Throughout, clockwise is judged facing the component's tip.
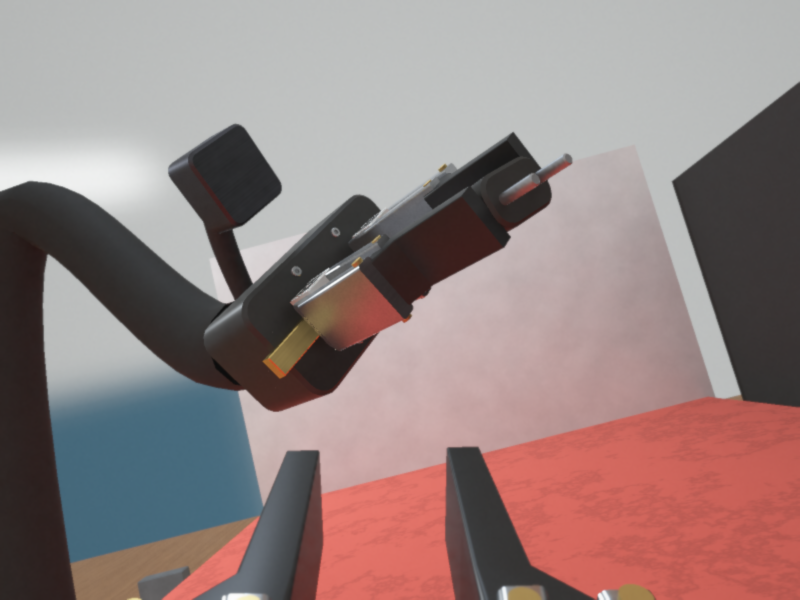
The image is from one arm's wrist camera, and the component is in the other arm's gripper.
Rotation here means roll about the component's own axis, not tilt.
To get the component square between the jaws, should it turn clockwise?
No
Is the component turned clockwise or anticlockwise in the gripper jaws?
Clockwise
